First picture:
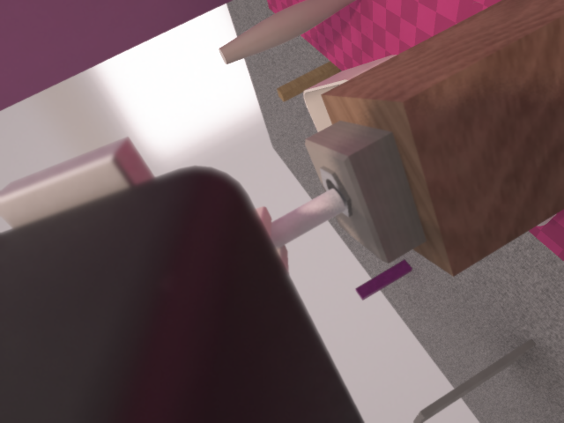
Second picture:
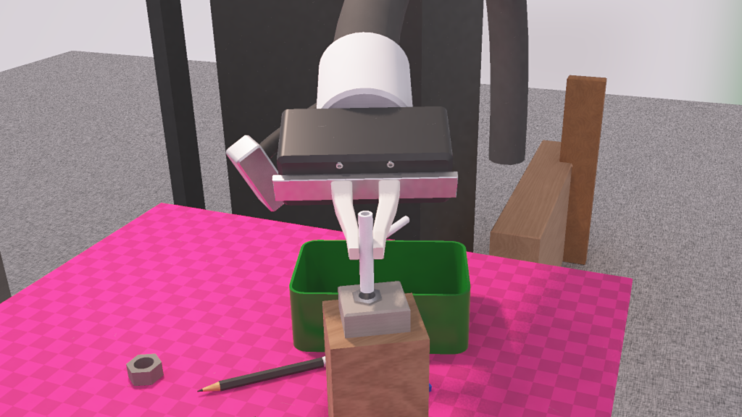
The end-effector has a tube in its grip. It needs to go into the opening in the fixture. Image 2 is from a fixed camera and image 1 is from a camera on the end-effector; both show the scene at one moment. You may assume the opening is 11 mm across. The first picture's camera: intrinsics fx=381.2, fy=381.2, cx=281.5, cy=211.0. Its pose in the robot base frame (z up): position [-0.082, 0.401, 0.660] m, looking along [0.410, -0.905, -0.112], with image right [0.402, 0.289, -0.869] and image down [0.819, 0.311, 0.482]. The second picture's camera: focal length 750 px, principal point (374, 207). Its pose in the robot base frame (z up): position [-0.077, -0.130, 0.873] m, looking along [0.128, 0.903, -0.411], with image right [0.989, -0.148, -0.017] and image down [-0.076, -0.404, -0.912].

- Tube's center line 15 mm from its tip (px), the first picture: (300, 220)
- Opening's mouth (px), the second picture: (367, 295)
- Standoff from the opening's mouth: 1 mm
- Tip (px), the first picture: (338, 199)
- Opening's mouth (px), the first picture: (334, 192)
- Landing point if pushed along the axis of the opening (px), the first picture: (340, 198)
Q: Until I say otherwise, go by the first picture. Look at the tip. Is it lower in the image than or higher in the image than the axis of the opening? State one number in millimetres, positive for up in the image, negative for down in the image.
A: -3
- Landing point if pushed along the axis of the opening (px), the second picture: (367, 291)
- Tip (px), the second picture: (367, 289)
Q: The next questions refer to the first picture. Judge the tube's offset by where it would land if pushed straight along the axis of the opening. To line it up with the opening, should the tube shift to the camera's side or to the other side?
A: the other side
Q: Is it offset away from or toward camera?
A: Toward
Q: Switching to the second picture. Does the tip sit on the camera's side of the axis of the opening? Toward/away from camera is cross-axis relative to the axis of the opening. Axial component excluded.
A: No
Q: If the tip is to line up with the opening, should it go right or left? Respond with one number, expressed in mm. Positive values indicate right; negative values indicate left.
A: 0
